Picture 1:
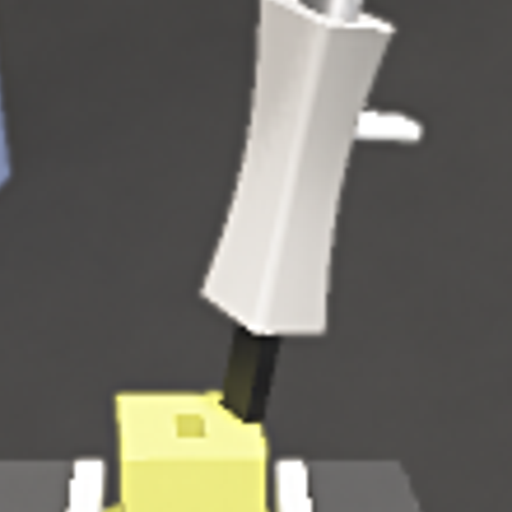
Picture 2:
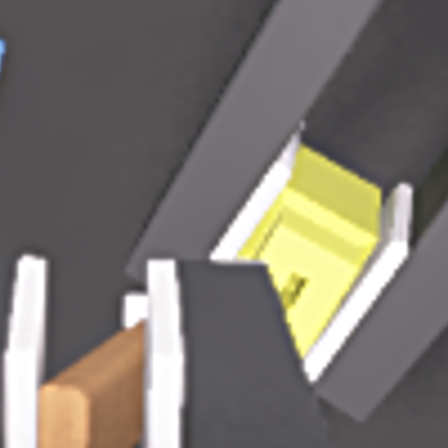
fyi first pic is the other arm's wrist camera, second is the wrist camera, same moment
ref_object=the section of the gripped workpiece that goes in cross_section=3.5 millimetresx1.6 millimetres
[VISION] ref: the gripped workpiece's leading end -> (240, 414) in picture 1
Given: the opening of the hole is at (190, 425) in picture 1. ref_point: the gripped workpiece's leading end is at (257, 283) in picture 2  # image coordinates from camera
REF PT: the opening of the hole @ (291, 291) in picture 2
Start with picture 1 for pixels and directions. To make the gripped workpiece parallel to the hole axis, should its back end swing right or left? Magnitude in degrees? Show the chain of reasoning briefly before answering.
Tip at (240, 414)
20 mm back along its center line: (299, 139)
If it were straight, that would be at (245, 134)
The difference has a component of 54.0 px right
At about 15.02 px/mm, that's 54.0 / 15.02 = 3.6 mm
Its back end leans asin(3.6 / 20) = 10° that way, so its tip points left
So: 10 degrees left
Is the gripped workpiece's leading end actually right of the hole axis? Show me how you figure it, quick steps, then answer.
Tip at (240, 414), hole at (190, 425)
Gap along the axis ≈ 0.4 mm
Pushed straight in, it lands at (240, 419)
Its miss has a component of 50.3 px right
Scale that way ≈ 14.04 px/mm
Offset = 50.3 / 14.04 = 3.6 mm
So: Yes
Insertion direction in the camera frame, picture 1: [0.00, 0.88, 0.47]
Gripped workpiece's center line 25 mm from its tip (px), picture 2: (201, 328)
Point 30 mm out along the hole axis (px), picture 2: (275, 381)
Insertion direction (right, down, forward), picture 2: [0.17, -0.34, 0.92]
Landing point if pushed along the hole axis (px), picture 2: (257, 282)
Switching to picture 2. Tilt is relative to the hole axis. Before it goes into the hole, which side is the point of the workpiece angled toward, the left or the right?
It's angled toward the right.
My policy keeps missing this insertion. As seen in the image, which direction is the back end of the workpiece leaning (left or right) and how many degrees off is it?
Left, 10 degrees
